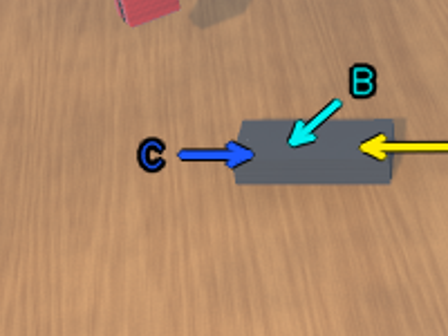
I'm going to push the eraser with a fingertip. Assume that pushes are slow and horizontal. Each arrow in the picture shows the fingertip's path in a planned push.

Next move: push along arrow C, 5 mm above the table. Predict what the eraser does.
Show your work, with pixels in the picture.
The push goes from (182, 154) to (248, 154).
In the picture, it goes mostly right.
The center of mass is at (315, 151).
The push's line passes through the center of mass.
Pushing right, through the center of mass, slides it with almost no turn.
Answer: It slides along with almost no turn.
